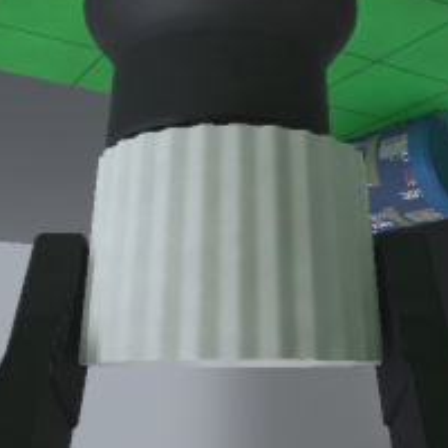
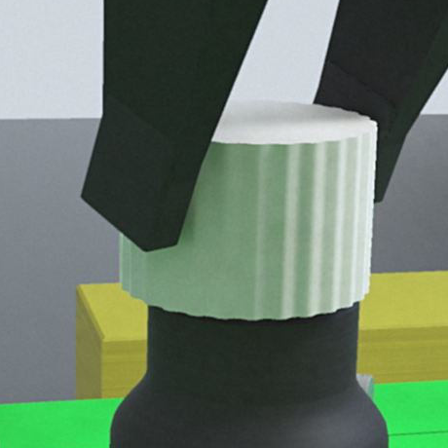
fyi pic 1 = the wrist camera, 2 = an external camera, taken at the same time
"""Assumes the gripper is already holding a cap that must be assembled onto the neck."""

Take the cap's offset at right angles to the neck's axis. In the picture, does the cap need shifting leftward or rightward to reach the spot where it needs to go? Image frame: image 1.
It needs shifting leftward.
